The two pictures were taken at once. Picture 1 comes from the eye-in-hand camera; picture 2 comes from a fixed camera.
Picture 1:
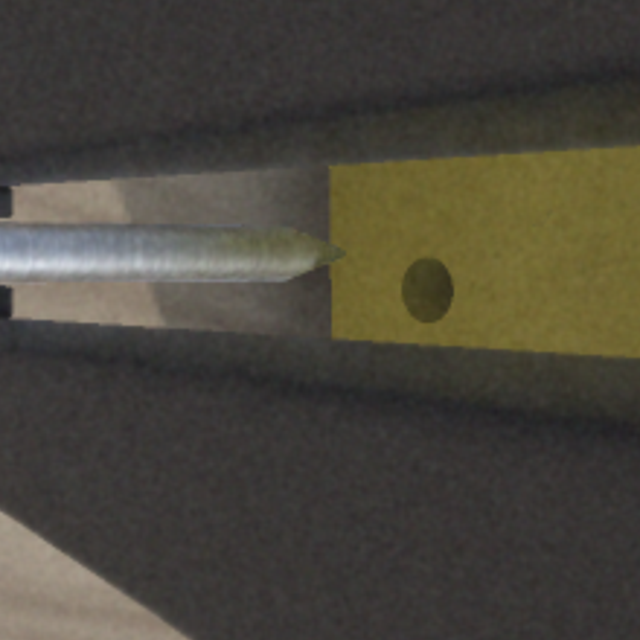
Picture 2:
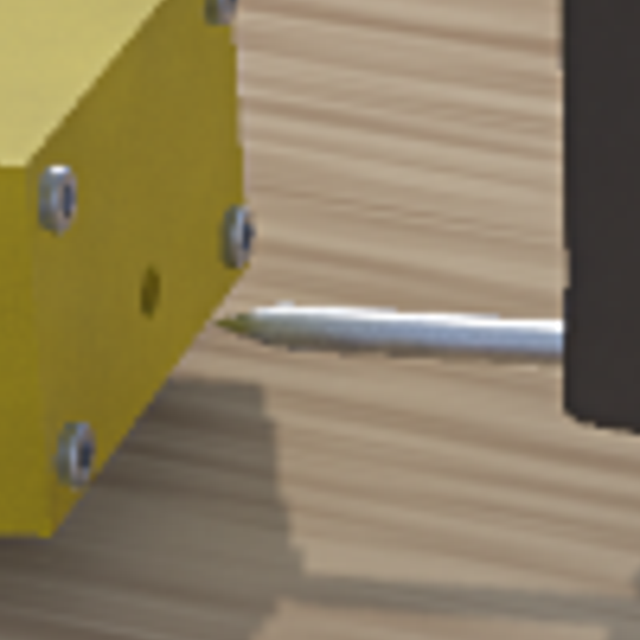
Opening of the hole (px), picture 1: (427, 290)
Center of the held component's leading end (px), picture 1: (343, 253)
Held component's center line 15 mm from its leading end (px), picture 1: (188, 252)
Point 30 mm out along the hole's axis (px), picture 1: (115, 293)
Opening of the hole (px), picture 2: (150, 291)
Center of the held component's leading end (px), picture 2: (216, 323)
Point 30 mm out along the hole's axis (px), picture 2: (457, 310)
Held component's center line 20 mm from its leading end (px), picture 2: (422, 336)
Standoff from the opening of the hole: 7 mm
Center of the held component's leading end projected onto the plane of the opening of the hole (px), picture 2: (141, 318)
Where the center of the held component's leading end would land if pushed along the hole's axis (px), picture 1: (412, 253)
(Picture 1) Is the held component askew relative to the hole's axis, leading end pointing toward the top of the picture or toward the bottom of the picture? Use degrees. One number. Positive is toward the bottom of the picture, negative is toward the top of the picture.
0.0
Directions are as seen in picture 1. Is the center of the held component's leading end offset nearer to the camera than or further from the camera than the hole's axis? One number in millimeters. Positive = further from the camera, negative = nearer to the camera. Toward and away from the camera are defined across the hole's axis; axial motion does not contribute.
1
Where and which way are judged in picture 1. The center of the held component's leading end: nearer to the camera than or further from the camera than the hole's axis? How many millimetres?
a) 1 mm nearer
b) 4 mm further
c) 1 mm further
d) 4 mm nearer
c
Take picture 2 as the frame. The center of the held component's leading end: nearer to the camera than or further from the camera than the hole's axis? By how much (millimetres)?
2 mm nearer
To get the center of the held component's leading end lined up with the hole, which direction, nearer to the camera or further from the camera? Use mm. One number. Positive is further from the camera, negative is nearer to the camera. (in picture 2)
2
